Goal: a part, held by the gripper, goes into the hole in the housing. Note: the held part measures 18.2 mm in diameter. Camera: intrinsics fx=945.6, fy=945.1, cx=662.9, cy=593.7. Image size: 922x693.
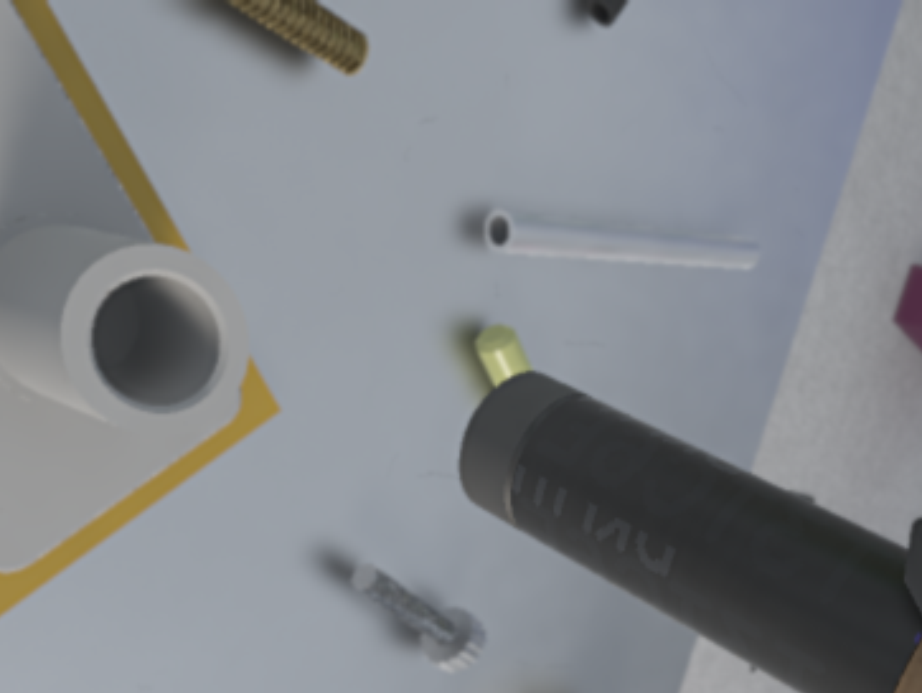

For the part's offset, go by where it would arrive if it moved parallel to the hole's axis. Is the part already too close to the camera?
Yes
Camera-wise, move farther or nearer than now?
Farther
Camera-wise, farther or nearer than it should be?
Nearer
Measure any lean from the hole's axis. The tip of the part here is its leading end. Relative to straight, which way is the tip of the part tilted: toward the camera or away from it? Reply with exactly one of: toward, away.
toward
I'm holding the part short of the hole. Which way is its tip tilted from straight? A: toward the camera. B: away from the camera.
A
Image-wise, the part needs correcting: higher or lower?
Lower
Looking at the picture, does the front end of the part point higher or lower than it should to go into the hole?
higher
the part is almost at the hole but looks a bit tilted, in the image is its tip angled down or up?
its tip is angled up.
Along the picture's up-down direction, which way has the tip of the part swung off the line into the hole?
Upward
